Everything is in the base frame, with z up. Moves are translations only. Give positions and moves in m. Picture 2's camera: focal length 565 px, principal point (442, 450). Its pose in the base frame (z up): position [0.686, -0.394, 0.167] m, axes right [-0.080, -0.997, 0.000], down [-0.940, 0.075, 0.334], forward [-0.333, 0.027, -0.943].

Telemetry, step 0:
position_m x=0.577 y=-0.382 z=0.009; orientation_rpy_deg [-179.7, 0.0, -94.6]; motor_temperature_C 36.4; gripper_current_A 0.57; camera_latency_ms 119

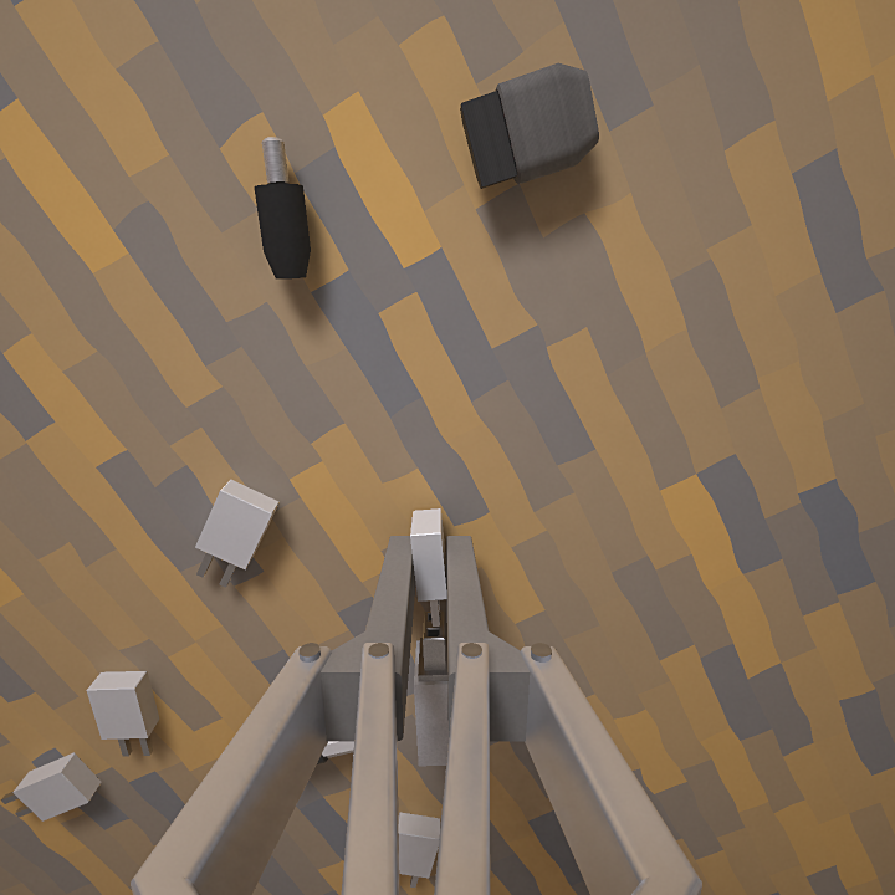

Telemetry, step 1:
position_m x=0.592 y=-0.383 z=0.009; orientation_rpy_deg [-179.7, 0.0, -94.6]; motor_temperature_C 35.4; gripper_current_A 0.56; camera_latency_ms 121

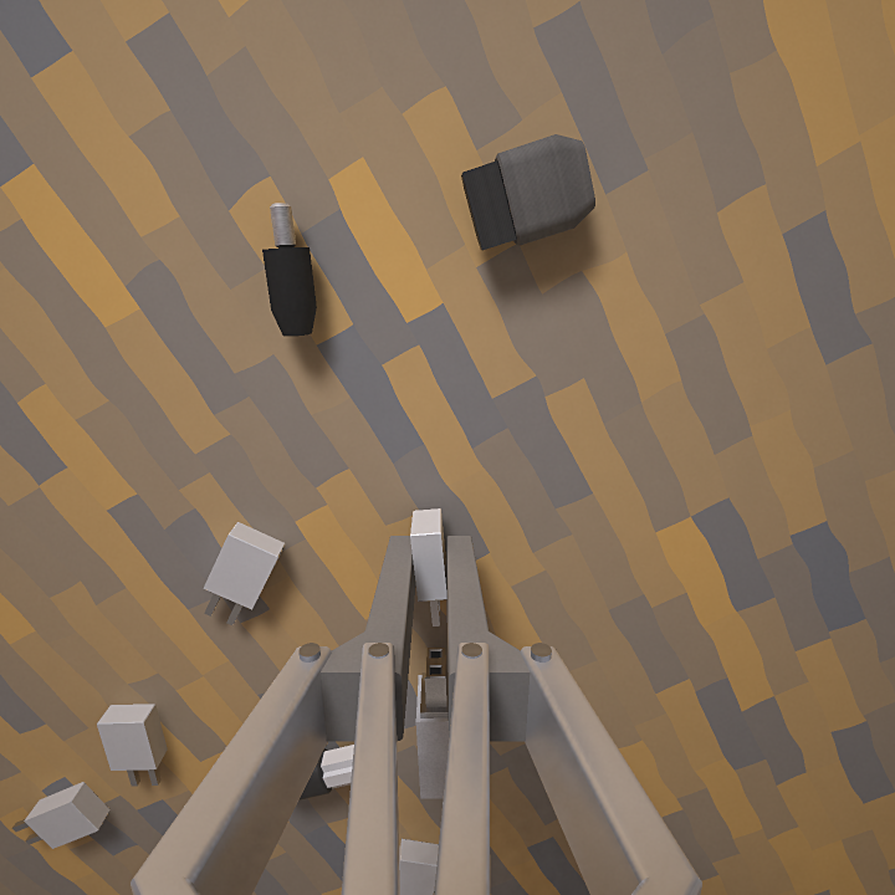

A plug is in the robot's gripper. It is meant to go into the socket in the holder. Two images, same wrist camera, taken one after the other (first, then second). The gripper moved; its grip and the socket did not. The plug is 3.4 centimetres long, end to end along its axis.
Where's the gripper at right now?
x=0.592 y=-0.383 z=0.009
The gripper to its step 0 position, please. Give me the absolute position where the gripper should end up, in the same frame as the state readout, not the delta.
x=0.577 y=-0.382 z=0.009
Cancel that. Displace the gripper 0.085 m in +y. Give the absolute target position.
x=0.592 y=-0.298 z=0.009
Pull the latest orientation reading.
[-179.7, 0.0, -94.6]
